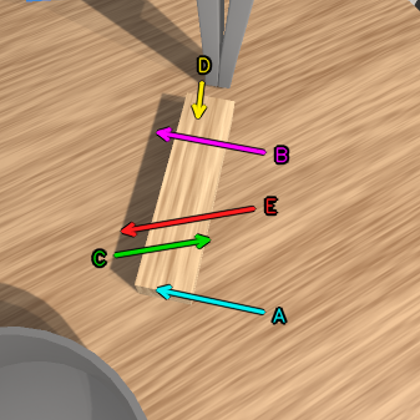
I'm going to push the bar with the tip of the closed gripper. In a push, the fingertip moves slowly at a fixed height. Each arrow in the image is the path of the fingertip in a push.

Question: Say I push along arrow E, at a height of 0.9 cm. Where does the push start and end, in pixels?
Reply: From (253, 208) to (123, 231)

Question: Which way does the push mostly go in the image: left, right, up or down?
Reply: left

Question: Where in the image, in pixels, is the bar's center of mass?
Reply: (189, 193)

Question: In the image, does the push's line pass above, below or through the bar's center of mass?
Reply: Below it

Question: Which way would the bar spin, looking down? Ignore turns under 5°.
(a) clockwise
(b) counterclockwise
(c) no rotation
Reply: a
